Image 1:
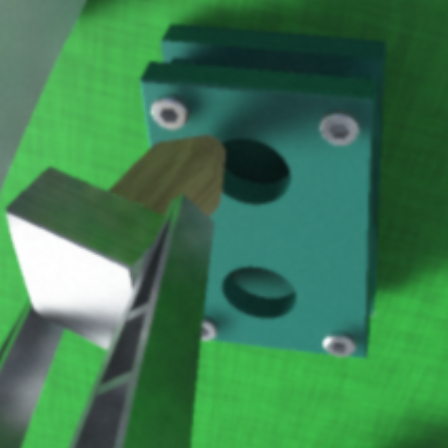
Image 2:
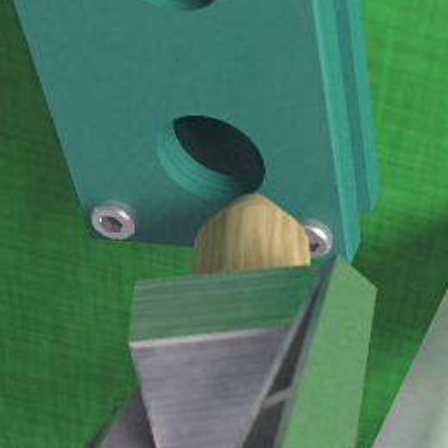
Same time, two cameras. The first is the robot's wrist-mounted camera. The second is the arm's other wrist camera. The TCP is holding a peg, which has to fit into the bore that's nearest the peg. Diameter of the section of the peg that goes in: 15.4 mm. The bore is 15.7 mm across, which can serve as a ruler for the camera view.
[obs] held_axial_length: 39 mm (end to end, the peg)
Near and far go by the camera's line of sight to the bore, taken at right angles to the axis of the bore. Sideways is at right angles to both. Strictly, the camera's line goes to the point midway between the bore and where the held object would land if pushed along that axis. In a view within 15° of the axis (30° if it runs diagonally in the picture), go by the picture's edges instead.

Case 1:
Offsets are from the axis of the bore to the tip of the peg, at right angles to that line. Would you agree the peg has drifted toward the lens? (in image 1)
Yes
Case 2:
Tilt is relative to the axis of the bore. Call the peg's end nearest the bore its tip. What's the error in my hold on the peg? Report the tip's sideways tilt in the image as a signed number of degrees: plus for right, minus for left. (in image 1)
17°
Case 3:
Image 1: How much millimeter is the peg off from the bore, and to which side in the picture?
7.6 mm to the left
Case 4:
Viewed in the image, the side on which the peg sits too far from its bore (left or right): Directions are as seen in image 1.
Left
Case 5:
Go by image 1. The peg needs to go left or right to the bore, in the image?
Right
